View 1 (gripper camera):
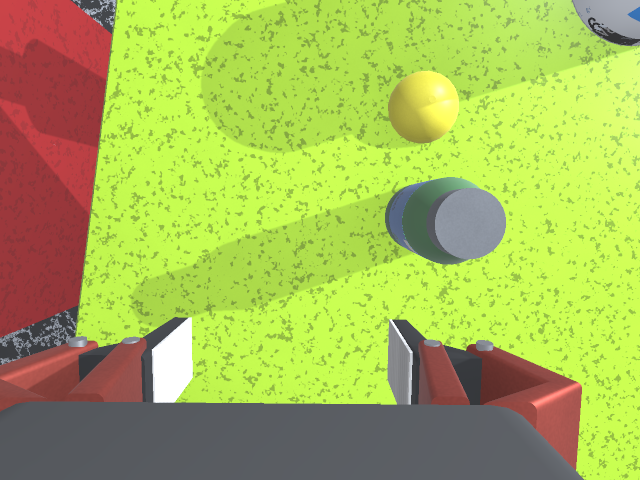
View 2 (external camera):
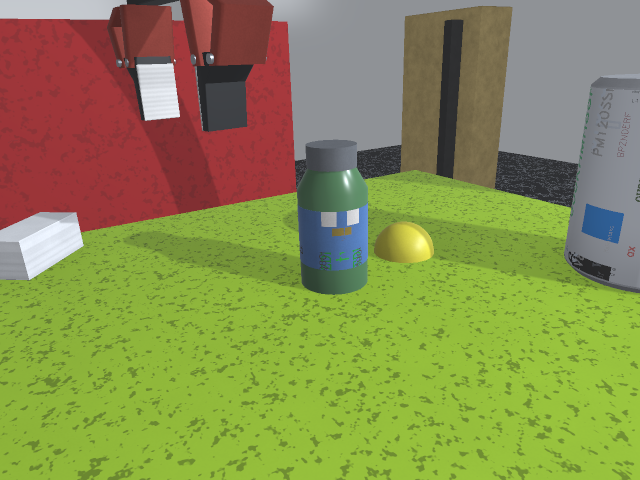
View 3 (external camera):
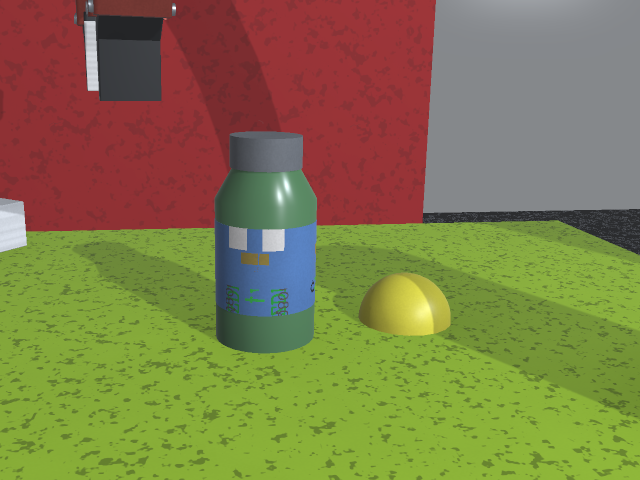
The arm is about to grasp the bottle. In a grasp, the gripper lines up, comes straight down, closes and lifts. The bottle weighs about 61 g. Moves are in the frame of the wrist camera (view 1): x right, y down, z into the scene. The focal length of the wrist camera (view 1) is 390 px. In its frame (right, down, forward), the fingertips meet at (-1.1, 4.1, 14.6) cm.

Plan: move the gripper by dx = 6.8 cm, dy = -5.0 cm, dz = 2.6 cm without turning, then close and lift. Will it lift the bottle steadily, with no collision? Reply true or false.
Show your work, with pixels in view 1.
Open fingertips: (367, 217) and (532, 219)
Their height above the table: 6.1 cm
Way in: clear.
The fingers overlap it by 2.0 cm from their tips.
Width at the pads: 3.3 cm
Once gripped, the pads press on it about 30° from head-on.
Weight: about 61 g
Center of mass: (436, 219), 0.2 cm horizontally from the middle of where it's gripped
The pads can hold that.
Answer: true

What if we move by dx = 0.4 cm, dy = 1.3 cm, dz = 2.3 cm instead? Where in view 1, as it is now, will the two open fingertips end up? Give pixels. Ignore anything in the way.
(218, 363) and (387, 365)

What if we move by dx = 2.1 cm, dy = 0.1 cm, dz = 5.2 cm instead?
(266, 322) and (411, 323)
